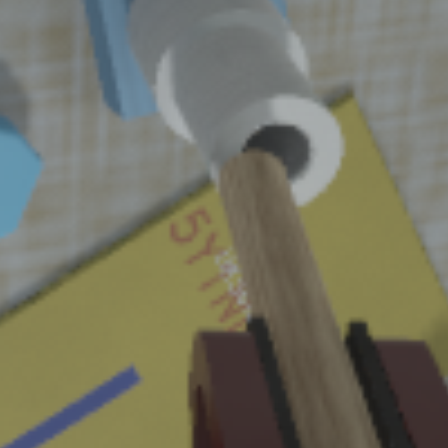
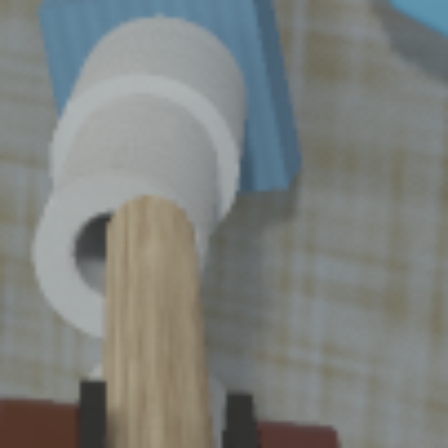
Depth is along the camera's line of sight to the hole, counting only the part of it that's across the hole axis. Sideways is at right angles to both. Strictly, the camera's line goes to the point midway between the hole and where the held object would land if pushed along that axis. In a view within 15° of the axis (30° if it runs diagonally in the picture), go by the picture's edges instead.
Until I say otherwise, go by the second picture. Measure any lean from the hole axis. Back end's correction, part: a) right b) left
b

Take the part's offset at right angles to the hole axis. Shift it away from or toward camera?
Away

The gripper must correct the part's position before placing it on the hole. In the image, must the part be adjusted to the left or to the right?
To the left
